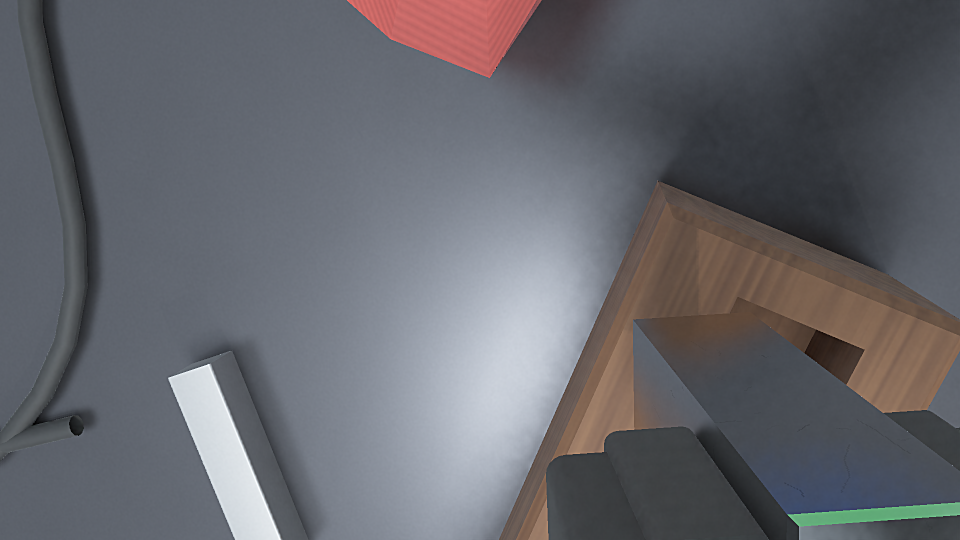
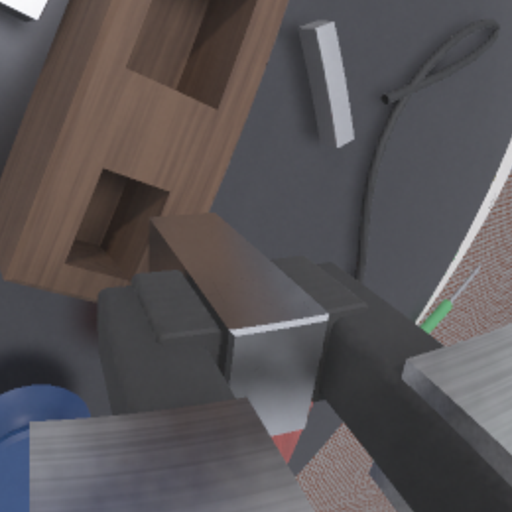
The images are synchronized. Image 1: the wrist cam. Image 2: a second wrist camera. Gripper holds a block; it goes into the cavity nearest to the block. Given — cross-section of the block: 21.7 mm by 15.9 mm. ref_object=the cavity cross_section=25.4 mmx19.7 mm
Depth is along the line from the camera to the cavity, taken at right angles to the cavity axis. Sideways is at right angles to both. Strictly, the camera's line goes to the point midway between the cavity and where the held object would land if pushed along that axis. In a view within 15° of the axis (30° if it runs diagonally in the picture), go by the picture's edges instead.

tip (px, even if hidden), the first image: (690, 389)
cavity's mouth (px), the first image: (762, 398)
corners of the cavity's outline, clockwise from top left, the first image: (737, 296), (864, 349), (787, 496), (666, 443)
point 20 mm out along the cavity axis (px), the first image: (787, 449)
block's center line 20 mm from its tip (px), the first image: (739, 452)
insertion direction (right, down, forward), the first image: [0.17, -0.18, 0.97]
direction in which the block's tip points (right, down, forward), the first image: [-0.04, -0.22, 0.98]
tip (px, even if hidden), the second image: (180, 257)
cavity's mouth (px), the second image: (118, 227)
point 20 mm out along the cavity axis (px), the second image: (151, 259)
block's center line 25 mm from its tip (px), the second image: (214, 303)
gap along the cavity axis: 11.8 mm
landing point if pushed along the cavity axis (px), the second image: (159, 239)
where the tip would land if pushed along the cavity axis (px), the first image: (684, 365)
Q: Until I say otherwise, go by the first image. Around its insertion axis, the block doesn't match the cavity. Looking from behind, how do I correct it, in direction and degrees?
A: Clockwise by 24°
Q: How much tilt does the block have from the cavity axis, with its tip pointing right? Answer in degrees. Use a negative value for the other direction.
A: -11
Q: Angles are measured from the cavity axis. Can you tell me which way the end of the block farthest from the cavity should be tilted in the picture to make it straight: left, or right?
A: Left
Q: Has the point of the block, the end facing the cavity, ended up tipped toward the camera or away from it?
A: Toward the camera
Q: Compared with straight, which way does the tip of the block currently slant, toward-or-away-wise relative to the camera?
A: Toward the camera
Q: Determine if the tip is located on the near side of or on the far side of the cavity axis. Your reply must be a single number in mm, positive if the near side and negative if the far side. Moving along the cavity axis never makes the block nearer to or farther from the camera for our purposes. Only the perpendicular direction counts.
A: 8.5
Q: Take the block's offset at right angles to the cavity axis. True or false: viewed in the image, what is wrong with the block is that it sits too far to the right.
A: False
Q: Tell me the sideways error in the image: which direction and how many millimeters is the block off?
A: Left, 9.3 mm
